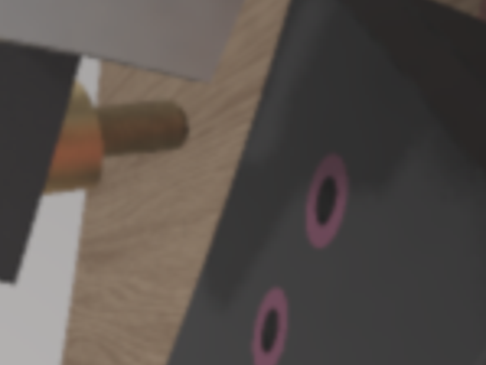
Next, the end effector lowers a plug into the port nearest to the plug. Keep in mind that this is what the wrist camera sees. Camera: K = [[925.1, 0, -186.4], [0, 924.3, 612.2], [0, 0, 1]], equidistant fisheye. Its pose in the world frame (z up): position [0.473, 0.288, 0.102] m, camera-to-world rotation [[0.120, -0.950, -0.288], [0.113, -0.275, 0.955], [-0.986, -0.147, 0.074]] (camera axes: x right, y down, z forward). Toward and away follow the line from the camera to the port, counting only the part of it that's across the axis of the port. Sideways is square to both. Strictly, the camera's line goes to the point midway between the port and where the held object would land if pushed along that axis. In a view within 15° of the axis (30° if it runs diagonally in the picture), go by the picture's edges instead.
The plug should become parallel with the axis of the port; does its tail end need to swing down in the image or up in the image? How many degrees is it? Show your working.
Leading end at [180, 123]
10 mm back along its center line: [91, 133]
If it were straight, that would be at [87, 104]
The difference has a component of 27.6 px down in the image
At about 9.39 px/mm, that's 27.6 / 9.39 = 2.9 mm
Its tail end leans asin(2.9 / 10) = 17° that way, so its leading end points up in the image
Answer: Up, 17°

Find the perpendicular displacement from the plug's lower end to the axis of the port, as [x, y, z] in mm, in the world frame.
[-3.6, 3.0, 0.0]

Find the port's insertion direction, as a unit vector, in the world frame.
[0.00, 0.00, -1.00]

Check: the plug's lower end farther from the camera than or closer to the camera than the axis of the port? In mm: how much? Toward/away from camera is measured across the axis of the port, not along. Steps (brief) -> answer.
Leading end at [180, 123], port at [326, 200]
Gap along the axis ≈ 18.5 mm
Pushed straight in, it lands at [340, 166]
Its miss has a component of 6.7 px closer to the camera
Scale that way ≈ 3.51 px/mm
Offset = 6.7 / 3.51 = 1.9 mm
Answer: Closer, 1.9 mm

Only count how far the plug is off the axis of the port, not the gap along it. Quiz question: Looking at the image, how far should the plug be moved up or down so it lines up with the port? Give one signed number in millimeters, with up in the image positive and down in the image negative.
-4.2 mm

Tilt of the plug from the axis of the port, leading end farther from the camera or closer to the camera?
Farther

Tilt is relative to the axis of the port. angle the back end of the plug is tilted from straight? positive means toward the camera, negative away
+11°

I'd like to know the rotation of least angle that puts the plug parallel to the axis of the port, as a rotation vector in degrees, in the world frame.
[-6, 19, 0]
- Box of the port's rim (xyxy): [315, 175, 337, 226]
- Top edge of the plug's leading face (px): [178, 106]
